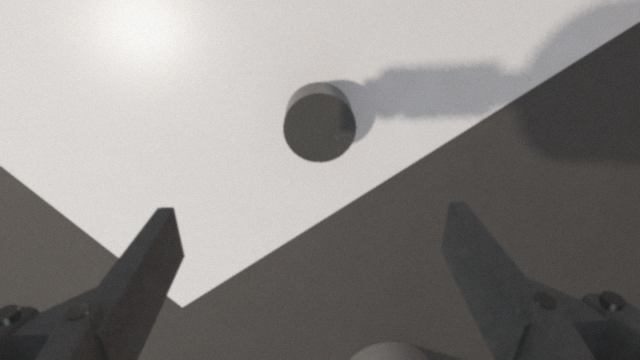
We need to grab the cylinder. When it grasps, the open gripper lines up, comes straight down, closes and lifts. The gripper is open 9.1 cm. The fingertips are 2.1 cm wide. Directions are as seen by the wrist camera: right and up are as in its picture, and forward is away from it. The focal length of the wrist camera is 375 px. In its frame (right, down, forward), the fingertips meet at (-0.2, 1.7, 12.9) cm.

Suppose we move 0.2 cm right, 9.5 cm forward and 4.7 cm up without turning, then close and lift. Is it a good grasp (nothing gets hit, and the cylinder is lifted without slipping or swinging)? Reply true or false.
false

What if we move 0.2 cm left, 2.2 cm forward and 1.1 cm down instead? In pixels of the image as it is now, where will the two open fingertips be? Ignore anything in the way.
(195, 251) and (420, 246)

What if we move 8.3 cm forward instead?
(234, 212) and (396, 209)

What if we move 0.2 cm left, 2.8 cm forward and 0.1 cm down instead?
(200, 225) and (418, 221)

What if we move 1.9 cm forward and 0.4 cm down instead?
(198, 236) and (428, 231)

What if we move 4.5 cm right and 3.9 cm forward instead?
(313, 220) and (515, 216)

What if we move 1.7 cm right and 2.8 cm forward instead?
(246, 223) and (463, 219)
